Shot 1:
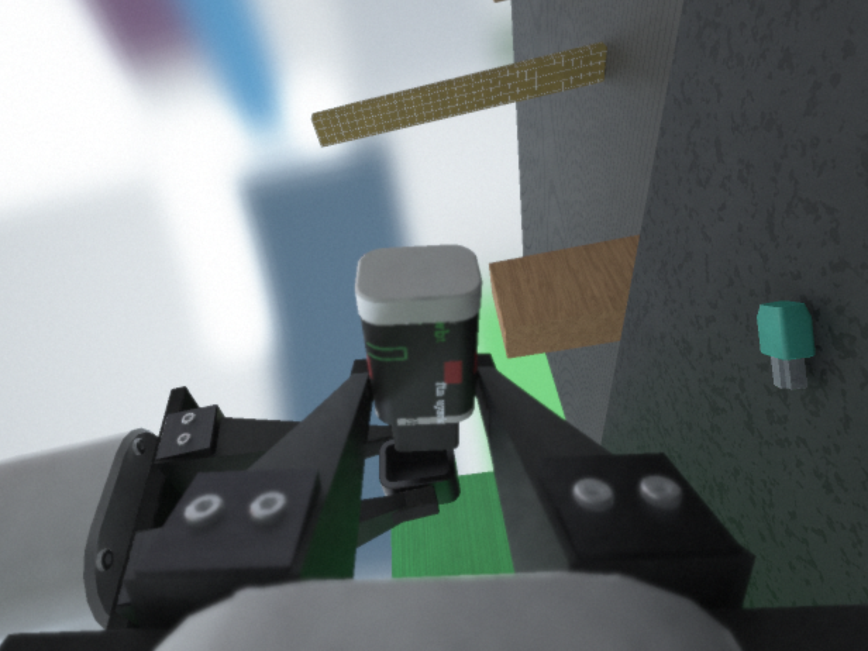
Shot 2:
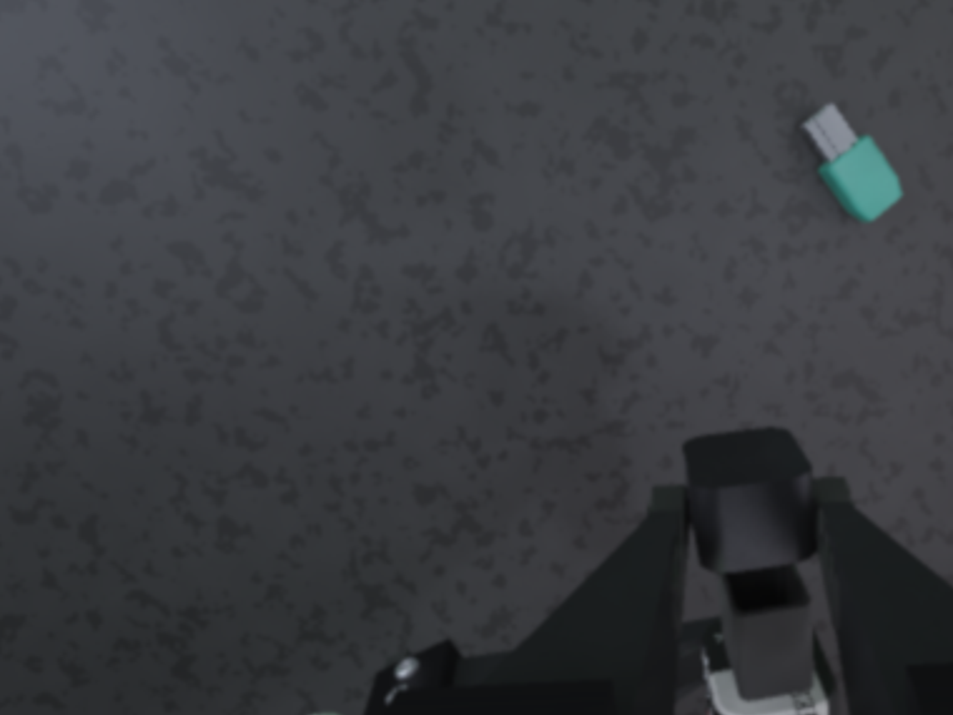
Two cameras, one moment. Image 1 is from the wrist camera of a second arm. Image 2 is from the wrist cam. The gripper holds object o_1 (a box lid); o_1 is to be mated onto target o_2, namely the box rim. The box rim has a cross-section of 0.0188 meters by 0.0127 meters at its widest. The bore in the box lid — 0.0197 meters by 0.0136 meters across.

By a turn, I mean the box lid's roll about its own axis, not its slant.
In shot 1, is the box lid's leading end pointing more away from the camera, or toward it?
toward

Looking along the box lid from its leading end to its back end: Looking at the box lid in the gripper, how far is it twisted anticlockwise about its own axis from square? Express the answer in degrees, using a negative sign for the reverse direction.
-7
